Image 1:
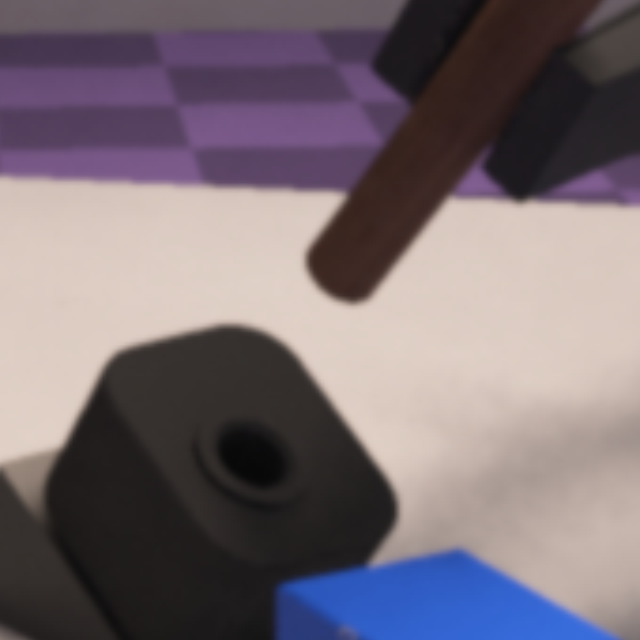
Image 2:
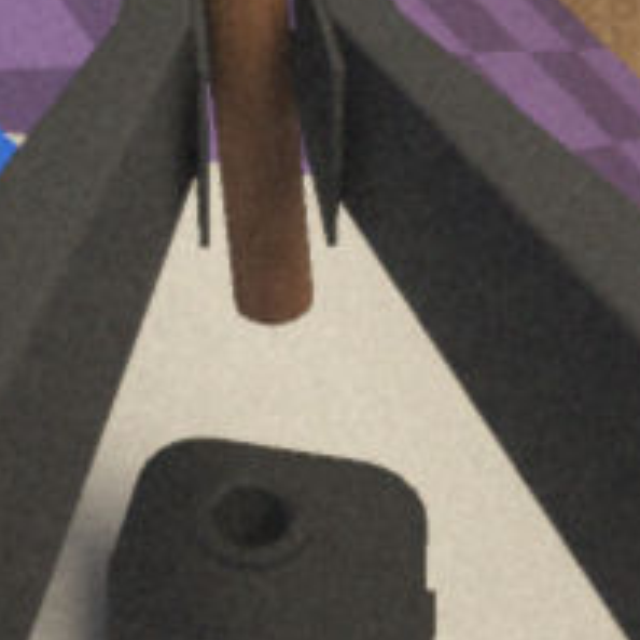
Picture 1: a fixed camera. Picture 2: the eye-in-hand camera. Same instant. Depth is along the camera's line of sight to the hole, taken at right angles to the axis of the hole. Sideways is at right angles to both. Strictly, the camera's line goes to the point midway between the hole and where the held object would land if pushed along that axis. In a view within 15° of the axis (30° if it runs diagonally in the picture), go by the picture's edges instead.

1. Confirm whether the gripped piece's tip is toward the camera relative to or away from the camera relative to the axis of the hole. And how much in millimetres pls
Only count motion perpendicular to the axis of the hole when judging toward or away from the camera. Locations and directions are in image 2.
1 mm away
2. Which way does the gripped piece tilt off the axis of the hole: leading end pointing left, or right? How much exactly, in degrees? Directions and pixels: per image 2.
5 deg right
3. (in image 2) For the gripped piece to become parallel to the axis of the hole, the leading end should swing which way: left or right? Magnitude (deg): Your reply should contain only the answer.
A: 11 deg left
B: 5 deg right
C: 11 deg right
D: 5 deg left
D
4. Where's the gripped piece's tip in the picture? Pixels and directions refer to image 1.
(338, 274)
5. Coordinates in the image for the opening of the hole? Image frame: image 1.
(254, 454)
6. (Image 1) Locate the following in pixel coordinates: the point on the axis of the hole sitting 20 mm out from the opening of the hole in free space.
(307, 366)
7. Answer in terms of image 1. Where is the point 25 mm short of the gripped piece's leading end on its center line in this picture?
(425, 159)
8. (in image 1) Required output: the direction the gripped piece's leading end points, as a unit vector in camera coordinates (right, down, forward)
[-0.41, 0.50, 0.76]
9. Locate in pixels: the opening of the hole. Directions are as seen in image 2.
(251, 510)
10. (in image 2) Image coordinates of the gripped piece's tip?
(274, 302)
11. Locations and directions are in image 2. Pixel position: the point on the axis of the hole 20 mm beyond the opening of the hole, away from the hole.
(252, 402)
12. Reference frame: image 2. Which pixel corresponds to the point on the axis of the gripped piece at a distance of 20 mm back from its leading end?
(261, 178)
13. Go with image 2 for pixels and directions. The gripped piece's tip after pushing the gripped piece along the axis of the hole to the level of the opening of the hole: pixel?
(271, 507)
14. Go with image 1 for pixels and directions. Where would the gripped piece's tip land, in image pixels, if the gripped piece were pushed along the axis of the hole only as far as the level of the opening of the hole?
(238, 441)
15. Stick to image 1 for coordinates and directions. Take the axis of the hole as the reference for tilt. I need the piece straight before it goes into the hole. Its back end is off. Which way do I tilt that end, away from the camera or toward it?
Away from the camera.
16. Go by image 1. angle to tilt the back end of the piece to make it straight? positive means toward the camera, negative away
-2°
